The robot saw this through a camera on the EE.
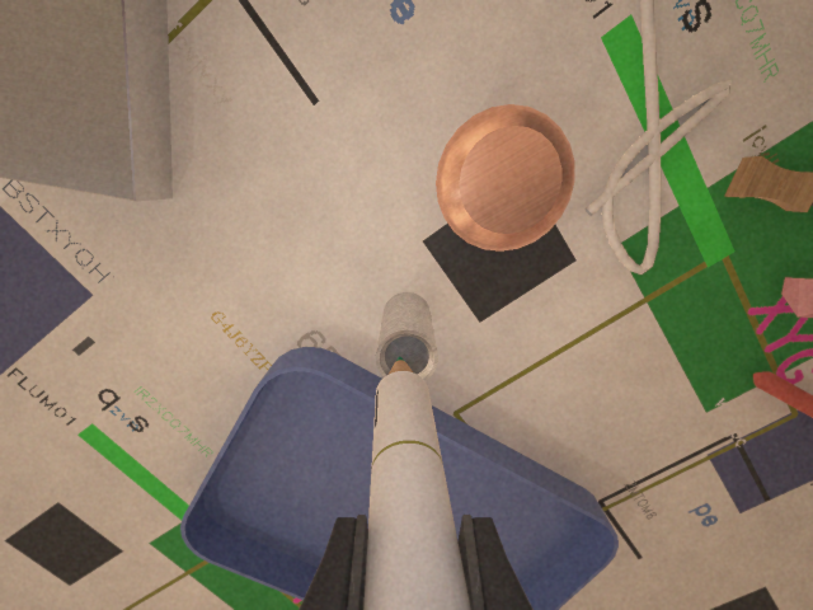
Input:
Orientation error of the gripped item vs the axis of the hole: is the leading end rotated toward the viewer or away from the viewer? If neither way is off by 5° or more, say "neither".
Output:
neither

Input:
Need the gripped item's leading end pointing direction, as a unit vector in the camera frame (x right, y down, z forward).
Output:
[-0.05, -0.32, 0.94]

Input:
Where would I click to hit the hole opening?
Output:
(406, 359)

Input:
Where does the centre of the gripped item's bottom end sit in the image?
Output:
(399, 358)

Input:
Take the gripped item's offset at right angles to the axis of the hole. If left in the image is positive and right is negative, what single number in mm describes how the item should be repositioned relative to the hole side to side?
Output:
-2.8 mm

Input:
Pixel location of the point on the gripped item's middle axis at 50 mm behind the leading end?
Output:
(405, 442)

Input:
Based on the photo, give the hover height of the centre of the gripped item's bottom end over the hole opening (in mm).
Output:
0.2 mm

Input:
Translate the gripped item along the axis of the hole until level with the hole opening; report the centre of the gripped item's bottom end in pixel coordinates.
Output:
(399, 358)

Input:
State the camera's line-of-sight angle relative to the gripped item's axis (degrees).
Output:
27°
